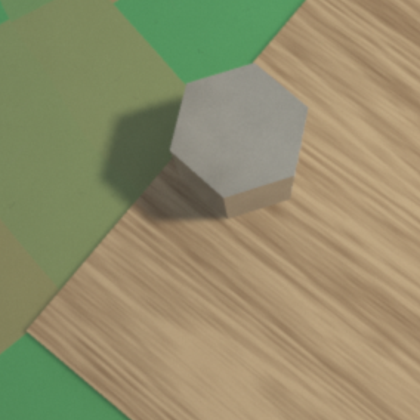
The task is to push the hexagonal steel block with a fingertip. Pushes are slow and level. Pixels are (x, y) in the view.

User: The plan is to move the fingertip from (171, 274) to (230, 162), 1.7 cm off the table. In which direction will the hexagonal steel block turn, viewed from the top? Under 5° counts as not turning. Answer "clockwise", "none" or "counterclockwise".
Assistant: none
